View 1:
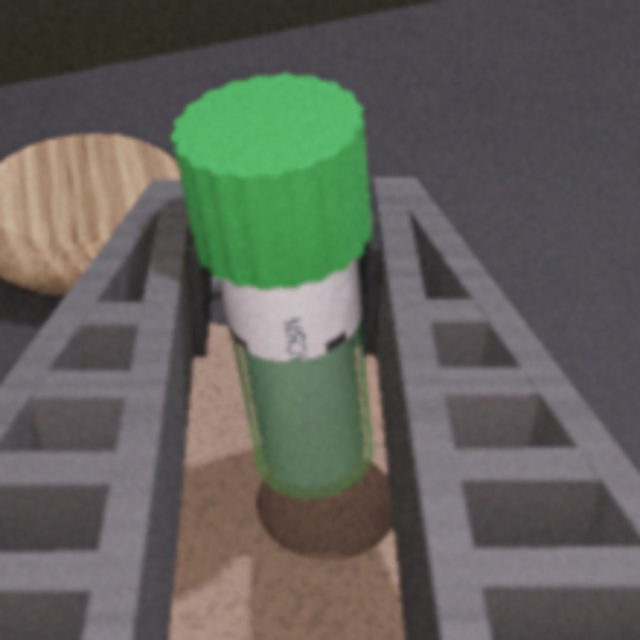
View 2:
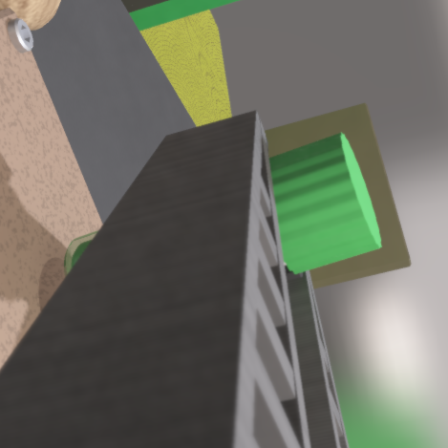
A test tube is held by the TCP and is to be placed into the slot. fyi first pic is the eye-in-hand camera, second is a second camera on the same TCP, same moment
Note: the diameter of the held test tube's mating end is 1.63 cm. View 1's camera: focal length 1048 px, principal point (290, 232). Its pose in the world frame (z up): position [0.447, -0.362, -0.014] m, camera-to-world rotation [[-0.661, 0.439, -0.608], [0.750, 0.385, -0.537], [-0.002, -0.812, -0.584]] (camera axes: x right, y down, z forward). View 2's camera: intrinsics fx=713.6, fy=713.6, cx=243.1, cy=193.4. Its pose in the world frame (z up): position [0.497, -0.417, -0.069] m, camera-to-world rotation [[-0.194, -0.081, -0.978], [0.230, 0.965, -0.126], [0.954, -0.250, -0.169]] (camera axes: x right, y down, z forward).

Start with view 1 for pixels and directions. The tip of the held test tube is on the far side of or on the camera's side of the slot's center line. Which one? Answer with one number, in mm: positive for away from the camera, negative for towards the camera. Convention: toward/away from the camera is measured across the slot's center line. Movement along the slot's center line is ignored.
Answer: 4.4
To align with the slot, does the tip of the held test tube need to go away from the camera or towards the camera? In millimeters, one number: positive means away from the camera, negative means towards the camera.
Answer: -4.4
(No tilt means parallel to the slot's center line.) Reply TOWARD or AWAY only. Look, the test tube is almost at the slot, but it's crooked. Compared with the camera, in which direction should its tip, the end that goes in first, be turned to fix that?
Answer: TOWARD
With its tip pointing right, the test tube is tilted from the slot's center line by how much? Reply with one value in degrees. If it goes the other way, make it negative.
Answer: 6
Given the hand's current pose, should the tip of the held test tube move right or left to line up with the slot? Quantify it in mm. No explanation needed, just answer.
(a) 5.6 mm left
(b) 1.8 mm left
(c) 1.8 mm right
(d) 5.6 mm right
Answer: c
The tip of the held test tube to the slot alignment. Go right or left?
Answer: right
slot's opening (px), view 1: (327, 501)
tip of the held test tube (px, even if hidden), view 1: (314, 455)
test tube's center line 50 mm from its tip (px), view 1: (270, 149)
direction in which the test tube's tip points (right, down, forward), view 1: [0.11, 0.79, 0.60]
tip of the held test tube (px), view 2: (86, 280)
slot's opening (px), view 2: (65, 308)
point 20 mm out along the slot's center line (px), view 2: (167, 283)
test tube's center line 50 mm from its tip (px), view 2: (342, 196)
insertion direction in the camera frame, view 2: [-0.95, 0.25, 0.17]
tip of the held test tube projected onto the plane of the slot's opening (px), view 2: (66, 285)
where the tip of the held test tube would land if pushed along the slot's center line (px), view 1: (314, 475)
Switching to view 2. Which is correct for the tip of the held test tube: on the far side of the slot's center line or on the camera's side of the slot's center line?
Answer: far side
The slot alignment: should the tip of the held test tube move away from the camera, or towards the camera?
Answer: towards
